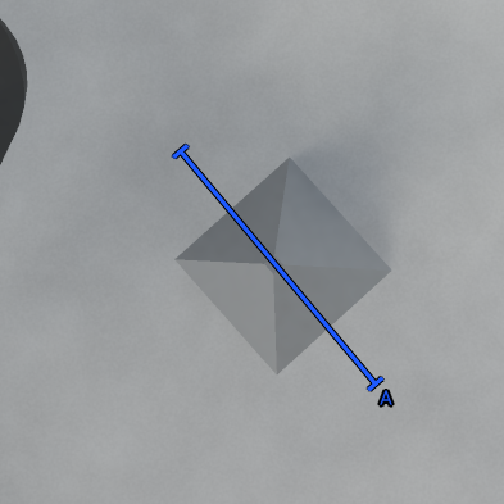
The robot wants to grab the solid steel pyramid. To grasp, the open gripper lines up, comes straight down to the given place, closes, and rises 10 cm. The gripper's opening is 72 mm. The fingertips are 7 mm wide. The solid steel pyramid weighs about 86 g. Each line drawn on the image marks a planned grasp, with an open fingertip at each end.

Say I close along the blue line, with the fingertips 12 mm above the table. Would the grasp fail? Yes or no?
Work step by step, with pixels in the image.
Open fingertips: [180, 151] and [375, 383]
Way in: clear.
The fingers overlap it by 8 mm from their tips.
They meet a corner or a slope.
That's too steep for friction to hold.
Answer: Yes
